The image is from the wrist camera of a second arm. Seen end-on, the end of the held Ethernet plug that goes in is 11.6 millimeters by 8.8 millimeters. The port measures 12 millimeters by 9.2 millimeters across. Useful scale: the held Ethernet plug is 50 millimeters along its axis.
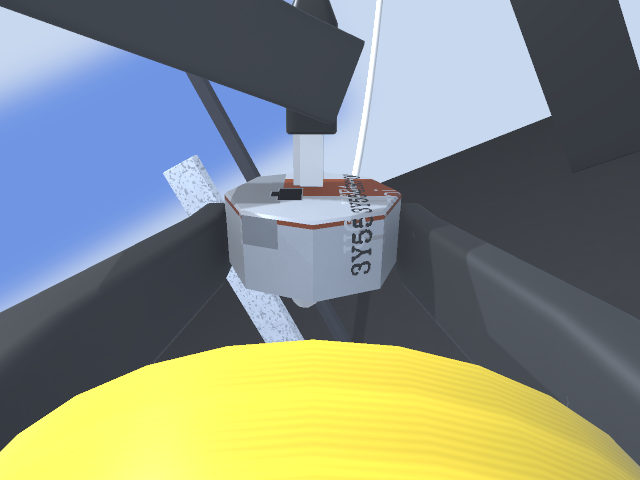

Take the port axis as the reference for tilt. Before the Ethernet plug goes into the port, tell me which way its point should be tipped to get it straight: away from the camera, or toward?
Away
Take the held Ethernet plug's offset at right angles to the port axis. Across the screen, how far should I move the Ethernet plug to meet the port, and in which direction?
6.7 mm to the left
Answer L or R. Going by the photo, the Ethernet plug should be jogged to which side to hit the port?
L
